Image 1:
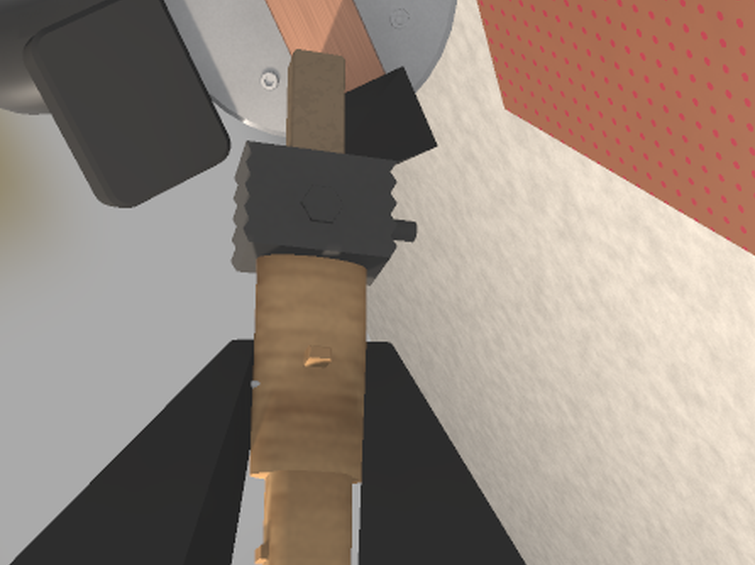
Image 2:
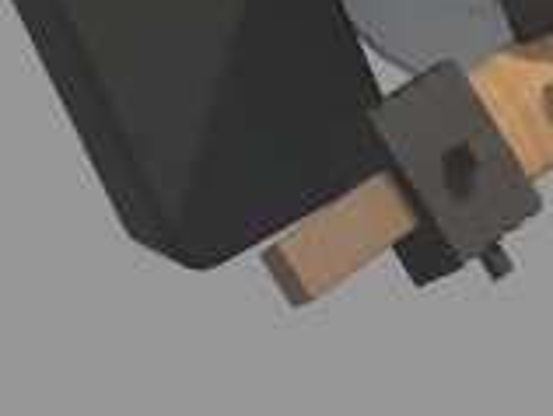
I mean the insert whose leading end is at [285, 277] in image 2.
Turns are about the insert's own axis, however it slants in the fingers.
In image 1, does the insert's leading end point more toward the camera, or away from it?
Away
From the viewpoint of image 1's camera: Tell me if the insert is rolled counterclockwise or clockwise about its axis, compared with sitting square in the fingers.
Clockwise
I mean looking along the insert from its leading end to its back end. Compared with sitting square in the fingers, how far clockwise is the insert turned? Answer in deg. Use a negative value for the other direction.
-15.0
